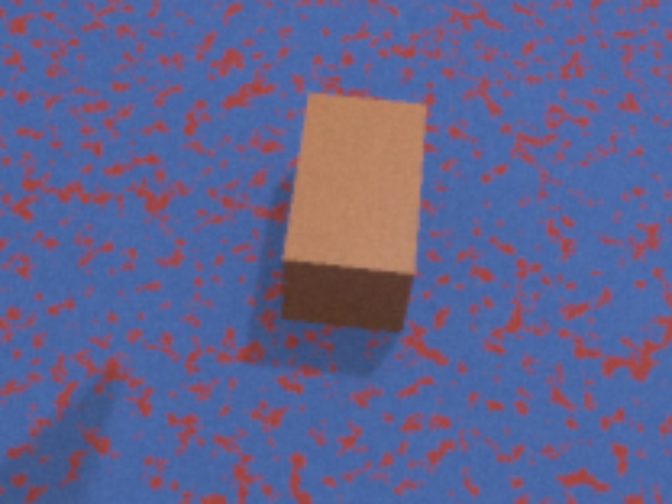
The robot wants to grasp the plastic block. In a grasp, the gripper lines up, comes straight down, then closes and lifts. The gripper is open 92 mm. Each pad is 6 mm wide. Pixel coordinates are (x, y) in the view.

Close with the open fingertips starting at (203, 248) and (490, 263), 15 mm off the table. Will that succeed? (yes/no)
yes
